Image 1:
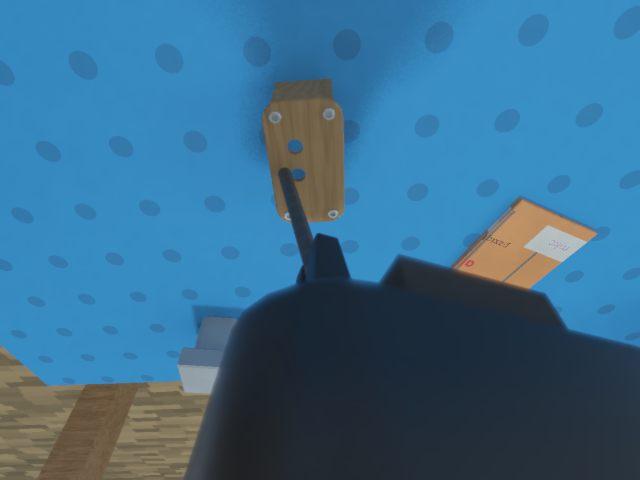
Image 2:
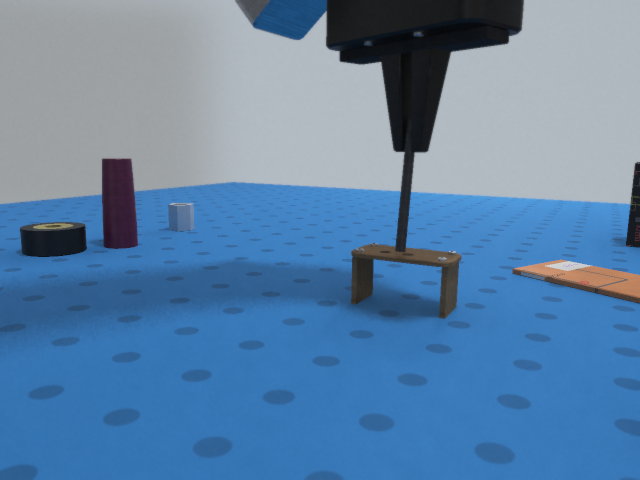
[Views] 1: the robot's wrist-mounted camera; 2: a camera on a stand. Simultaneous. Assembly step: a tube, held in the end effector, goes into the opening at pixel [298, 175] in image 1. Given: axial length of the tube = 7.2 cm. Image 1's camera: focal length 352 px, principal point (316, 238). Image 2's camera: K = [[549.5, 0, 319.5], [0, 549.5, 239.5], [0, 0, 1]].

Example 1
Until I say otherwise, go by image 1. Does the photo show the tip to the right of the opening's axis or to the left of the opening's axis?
Left
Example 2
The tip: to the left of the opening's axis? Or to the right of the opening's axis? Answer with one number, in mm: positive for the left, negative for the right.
6
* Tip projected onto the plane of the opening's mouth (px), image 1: (284, 170)
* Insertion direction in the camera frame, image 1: [0.00, -0.65, 0.76]
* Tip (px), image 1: (284, 173)
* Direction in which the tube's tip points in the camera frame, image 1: [-0.21, -0.61, 0.76]
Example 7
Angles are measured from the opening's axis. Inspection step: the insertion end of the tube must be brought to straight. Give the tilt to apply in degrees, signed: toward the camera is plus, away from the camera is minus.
4°
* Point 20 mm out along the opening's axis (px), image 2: (409, 217)
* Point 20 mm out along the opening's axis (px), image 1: (295, 202)
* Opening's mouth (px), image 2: (407, 254)
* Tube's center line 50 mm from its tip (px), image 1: (308, 249)
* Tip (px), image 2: (400, 251)
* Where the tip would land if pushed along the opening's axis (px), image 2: (400, 255)
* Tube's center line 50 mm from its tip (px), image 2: (408, 159)
